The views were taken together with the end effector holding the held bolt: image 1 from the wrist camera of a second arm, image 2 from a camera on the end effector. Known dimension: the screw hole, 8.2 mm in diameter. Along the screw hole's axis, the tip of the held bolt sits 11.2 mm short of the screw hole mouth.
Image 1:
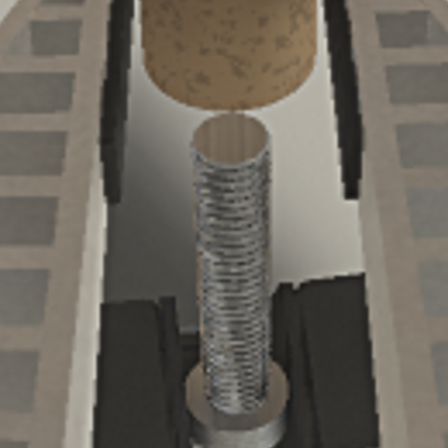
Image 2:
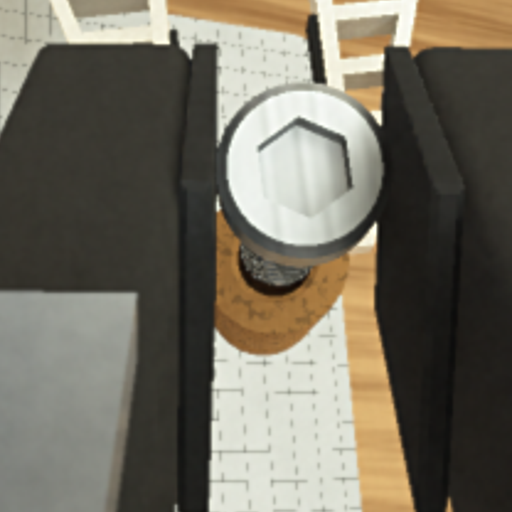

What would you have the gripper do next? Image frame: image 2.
It's lined up and straight, so slide it straight in.
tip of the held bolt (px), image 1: (231, 137)
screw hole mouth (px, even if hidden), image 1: (229, 52)
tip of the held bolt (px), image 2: (278, 246)
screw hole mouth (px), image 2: (275, 257)
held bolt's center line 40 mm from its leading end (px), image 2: (297, 187)
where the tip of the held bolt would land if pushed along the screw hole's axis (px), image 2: (275, 258)
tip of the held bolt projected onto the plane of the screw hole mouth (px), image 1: (229, 52)
